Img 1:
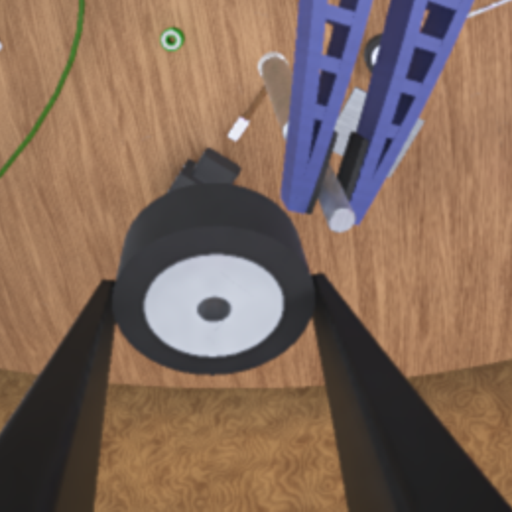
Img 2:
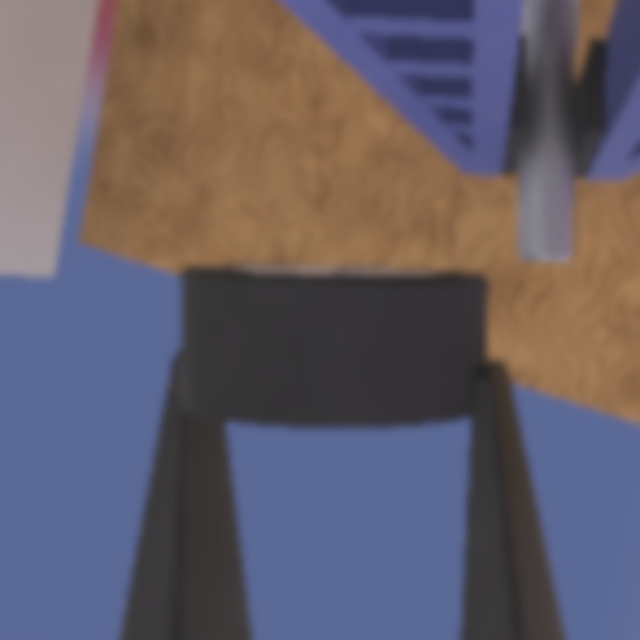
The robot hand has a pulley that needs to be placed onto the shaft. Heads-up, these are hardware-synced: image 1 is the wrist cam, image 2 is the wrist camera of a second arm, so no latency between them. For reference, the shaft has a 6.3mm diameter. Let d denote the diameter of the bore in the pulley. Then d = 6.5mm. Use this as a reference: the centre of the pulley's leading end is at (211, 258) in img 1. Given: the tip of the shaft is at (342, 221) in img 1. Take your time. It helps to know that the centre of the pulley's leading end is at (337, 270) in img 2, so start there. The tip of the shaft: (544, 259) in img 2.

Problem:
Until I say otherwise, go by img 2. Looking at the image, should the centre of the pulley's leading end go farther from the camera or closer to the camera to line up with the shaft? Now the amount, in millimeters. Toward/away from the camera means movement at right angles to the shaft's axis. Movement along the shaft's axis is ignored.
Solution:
15.1 mm closer

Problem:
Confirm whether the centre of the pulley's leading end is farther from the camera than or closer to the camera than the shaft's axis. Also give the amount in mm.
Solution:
15.1 mm farther

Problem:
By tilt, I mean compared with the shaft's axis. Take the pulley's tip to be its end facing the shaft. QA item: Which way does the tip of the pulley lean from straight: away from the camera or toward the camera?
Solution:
The tip leans 2° away from the camera.

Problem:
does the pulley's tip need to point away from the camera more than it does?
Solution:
no
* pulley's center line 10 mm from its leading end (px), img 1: (213, 287)
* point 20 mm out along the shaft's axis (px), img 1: (366, 278)
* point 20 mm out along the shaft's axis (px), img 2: (540, 431)
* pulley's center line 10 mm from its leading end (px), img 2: (336, 350)
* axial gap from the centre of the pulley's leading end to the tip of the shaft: 2.6 mm
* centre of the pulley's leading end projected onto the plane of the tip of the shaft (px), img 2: (337, 249)
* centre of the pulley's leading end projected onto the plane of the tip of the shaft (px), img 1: (211, 251)
